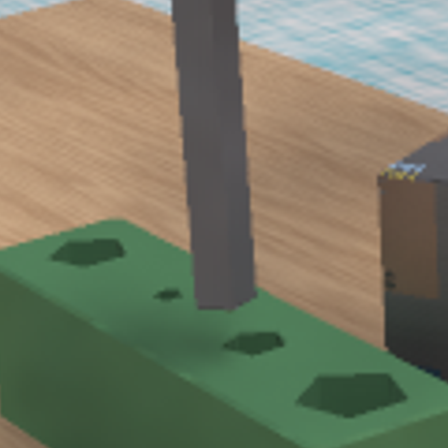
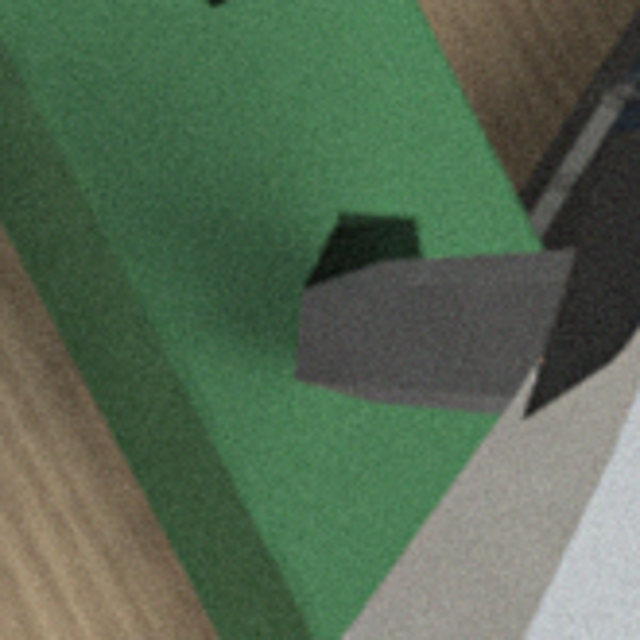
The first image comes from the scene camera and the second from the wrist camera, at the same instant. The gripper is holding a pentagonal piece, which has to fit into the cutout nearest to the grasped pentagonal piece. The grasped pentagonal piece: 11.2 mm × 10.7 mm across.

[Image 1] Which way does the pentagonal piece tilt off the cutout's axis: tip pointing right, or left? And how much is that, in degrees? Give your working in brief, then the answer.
Tip at x=223, y=301
50 mm back along its center line: x=202, y=21
If it were straight, that would be at x=202, y=21
The difference has a component of 0.0 px right
At about 6.01 px/mm, that's 0.0 / 6.01 = 0.0 mm
Its rear end leans asin(0.0 / 50) = 0° that way
=> 0 degrees
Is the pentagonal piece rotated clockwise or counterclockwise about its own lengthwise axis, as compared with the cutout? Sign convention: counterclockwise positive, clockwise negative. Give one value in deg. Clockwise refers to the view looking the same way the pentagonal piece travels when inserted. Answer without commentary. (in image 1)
22
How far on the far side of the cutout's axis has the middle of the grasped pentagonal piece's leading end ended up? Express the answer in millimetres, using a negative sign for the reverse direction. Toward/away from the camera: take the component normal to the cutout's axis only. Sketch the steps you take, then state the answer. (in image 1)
Image 1: tip at x=223, y=301, cutout at x=255, y=341
Image 2: tip at x=354, y=331, cutout at x=371, y=270
Let g be the gap along the axis, d the offset away from image 1's camera, and s the offset to the right in image 1
s ≈ -5.0 mm
In image 1 it looks 7.5 mm out along the axis: 0.92 g + 0.38 d = 7.5
In image 2 it looks 4.8 mm across the axis (down is positive): -1.0 d = 4.8
Solving: g = 10.1 mm, d = -4.8 mm
=> -4.8
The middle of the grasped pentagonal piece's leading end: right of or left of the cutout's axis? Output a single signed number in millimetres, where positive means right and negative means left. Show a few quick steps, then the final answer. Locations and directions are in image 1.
Tip at x=223, y=301, cutout at x=255, y=341
Gap along the axis ≈ 10.1 mm
Pushed straight in, it lands at x=227, y=354
Its miss has a component of 28.5 px left
Scale that way ≈ 5.64 px/mm
Offset = 28.5 / 5.64 = 5.1 mm
=> -5.1
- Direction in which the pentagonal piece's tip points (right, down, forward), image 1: [0.08, 0.89, 0.45]
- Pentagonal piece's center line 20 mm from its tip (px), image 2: x=454, y=333
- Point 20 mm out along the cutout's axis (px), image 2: x=464, y=265
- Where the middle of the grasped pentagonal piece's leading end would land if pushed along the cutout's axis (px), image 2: x=311, y=331
